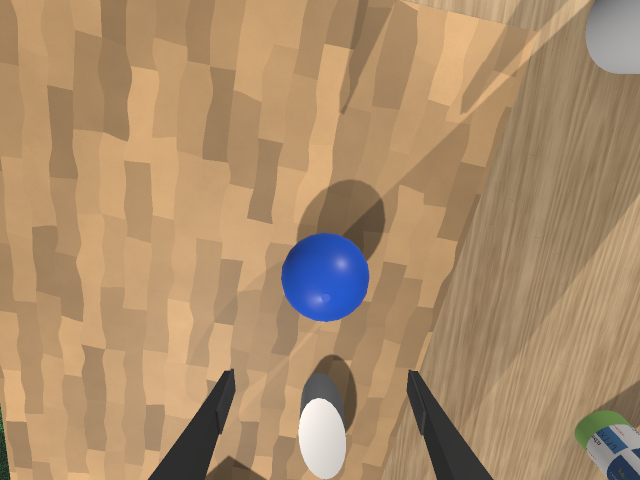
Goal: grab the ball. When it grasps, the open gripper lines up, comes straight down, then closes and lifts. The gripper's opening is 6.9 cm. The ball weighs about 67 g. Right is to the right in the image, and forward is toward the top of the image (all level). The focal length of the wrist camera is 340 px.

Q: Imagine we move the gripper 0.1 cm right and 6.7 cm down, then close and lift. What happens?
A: The fingers miss it, and close on air.

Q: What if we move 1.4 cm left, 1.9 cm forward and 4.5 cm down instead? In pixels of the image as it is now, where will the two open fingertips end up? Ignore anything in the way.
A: (225, 286) and (361, 286)

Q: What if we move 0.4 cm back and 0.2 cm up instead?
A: (234, 392) and (407, 393)
